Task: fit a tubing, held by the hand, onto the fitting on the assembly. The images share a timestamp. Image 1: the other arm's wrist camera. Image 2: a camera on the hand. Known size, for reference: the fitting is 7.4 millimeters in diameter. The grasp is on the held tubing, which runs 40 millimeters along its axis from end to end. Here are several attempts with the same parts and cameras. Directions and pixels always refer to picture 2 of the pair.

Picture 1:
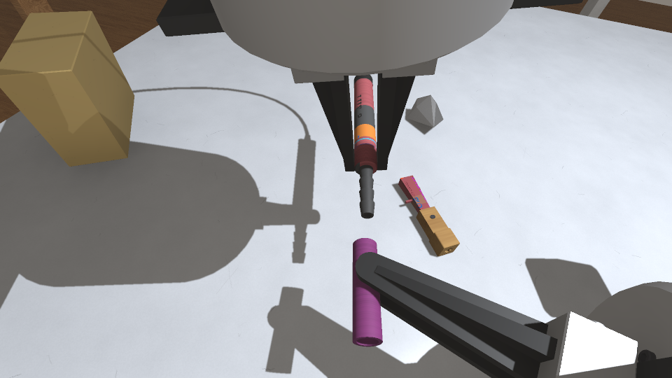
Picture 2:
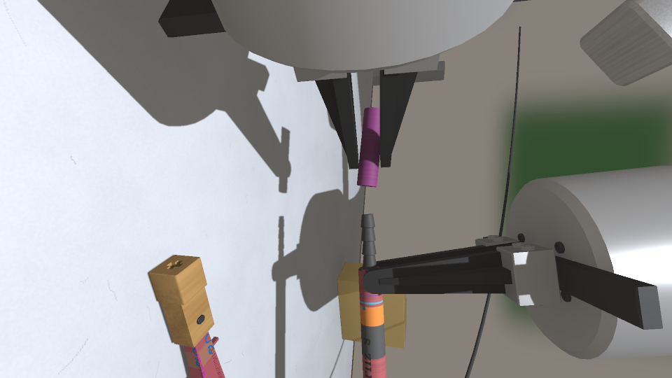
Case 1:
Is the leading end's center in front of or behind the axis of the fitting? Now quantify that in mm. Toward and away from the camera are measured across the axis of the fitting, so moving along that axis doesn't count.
Behind, 1.6 mm
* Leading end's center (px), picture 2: (366, 186)

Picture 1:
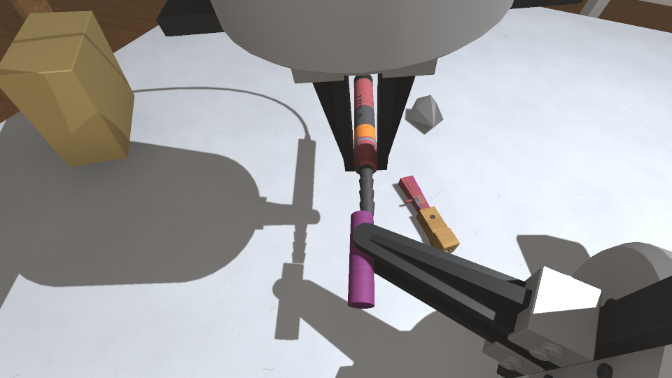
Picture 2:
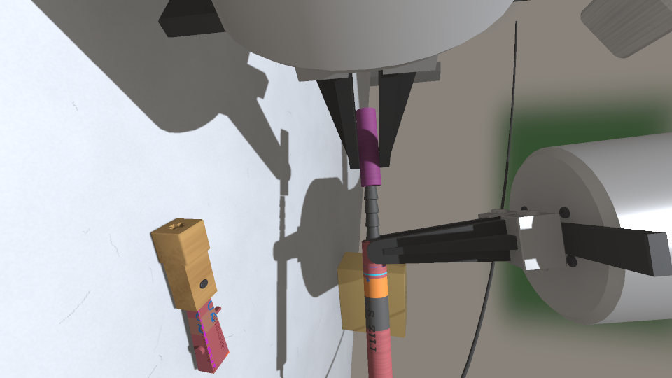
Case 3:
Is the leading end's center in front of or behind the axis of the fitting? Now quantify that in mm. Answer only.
Behind, 2.5 mm
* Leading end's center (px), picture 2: (371, 185)

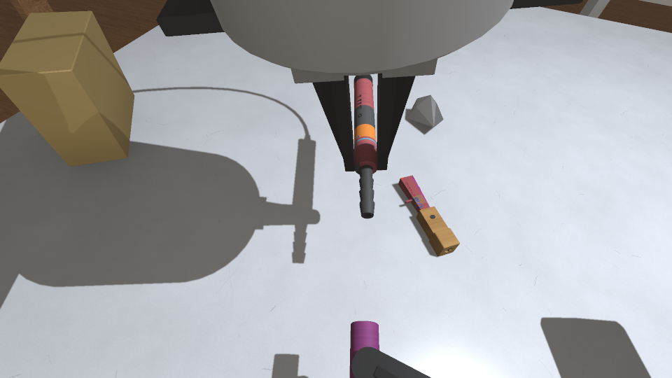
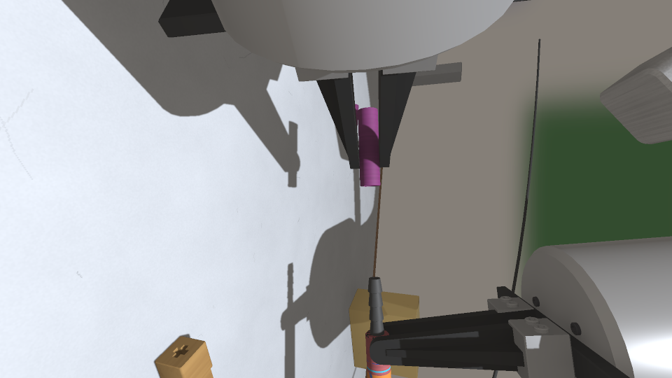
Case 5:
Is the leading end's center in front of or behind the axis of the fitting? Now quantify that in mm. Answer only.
Behind, 2.4 mm
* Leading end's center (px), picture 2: (370, 186)

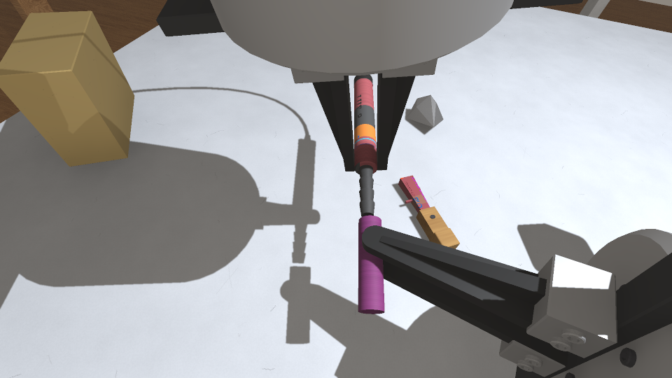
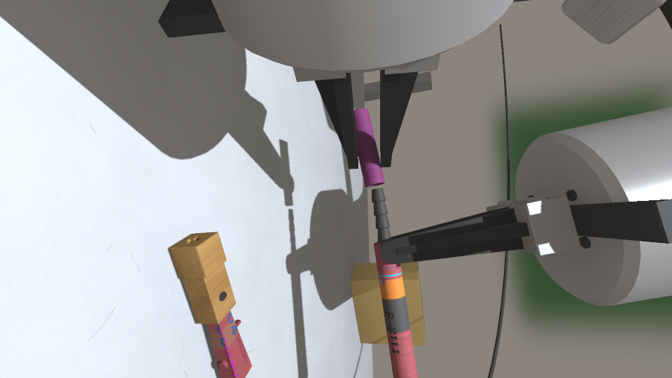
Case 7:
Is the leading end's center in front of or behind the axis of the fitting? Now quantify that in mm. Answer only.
In front, 1.1 mm
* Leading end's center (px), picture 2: (375, 185)
